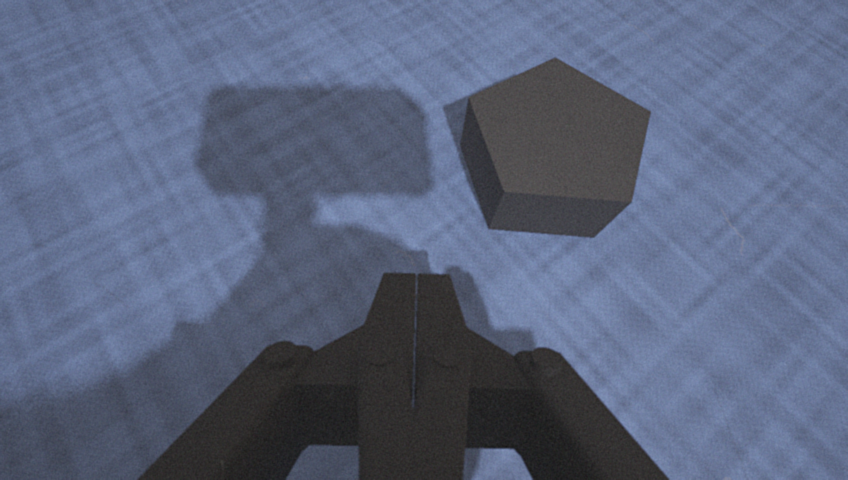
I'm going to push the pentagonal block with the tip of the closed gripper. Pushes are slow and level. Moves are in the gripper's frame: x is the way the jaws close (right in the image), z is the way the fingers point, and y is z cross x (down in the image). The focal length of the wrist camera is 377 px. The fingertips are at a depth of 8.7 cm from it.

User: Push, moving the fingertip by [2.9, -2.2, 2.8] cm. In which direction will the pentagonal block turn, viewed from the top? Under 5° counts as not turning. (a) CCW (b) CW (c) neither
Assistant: c
